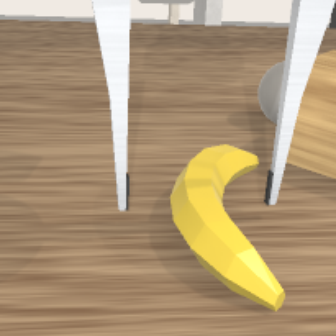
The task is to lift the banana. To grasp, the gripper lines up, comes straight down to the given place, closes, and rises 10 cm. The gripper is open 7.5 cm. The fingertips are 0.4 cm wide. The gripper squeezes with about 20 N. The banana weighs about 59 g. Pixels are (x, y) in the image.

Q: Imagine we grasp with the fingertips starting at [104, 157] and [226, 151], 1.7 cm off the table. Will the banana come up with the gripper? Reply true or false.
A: false
